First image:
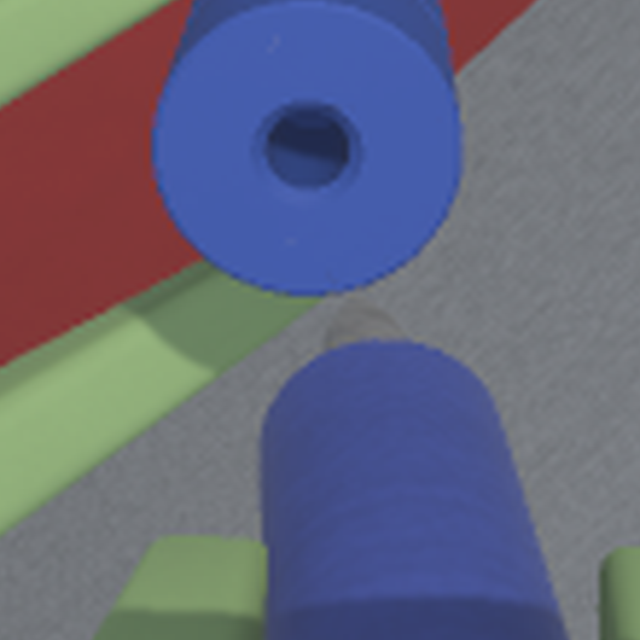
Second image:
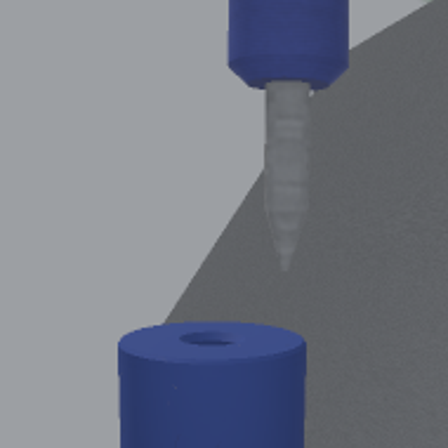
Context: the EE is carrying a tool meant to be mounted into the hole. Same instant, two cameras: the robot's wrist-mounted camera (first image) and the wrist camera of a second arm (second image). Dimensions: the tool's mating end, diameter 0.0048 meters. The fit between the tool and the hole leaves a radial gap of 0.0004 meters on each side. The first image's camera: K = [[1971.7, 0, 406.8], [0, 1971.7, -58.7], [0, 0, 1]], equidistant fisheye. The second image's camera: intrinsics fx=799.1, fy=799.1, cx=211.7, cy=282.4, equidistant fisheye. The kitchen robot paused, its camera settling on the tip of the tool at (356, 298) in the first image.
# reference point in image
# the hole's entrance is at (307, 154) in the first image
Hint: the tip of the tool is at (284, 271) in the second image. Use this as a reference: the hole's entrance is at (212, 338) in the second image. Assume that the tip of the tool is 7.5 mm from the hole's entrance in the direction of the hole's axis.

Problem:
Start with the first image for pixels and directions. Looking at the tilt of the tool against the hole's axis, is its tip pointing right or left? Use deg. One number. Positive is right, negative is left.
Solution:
-4
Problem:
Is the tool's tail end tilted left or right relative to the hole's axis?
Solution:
Right
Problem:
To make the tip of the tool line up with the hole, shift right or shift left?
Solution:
Left
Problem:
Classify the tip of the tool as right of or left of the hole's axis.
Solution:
Right
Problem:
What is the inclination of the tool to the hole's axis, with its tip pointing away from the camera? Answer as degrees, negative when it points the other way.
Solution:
+1
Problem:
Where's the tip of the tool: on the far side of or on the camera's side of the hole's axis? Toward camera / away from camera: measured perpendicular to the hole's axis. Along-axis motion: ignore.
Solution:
Far side
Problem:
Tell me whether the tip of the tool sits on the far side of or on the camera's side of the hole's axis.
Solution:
Far side
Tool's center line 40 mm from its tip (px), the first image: (412, 630)
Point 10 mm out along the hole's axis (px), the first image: (302, 206)
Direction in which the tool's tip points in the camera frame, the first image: [-0.09, -0.20, 0.98]
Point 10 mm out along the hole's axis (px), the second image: (212, 246)
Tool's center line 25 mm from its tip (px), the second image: (288, 38)
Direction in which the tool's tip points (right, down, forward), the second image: [-0.02, 1.00, 0.07]
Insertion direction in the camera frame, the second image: [0.00, 0.99, 0.14]
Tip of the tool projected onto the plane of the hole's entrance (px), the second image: (283, 340)
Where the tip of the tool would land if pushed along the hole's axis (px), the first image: (356, 255)
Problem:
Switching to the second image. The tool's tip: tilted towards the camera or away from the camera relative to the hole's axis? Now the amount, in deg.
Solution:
Towards, 4°
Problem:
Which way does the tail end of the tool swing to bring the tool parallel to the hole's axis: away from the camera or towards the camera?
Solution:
Towards
